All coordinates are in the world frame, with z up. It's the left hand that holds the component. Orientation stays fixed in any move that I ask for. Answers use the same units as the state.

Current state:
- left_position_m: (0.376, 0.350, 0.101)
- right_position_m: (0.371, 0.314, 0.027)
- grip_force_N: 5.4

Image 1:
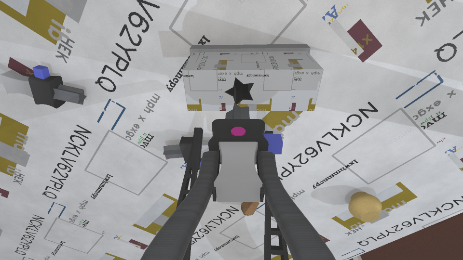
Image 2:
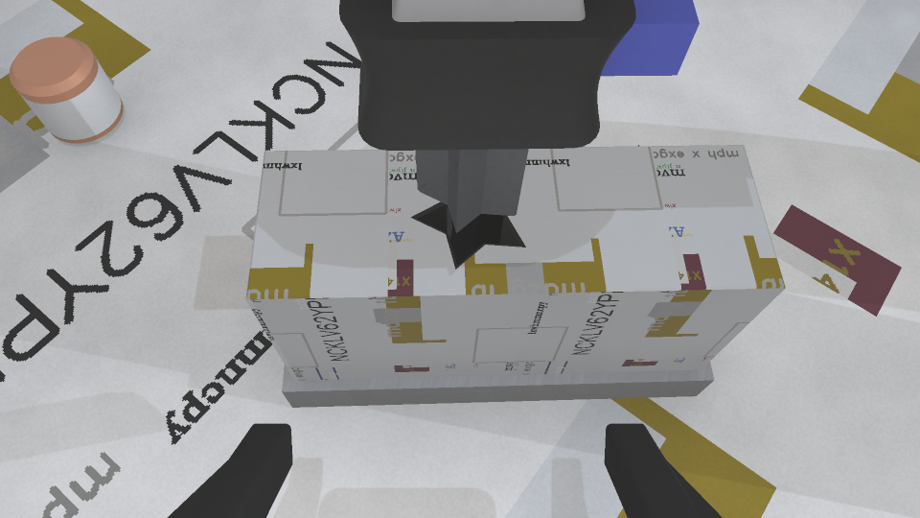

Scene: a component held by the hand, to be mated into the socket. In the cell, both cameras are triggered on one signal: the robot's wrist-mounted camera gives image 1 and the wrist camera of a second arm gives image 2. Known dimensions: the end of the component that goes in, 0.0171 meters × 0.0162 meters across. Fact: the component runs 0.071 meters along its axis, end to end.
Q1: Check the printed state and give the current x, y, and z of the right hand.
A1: (0.371, 0.314, 0.027)
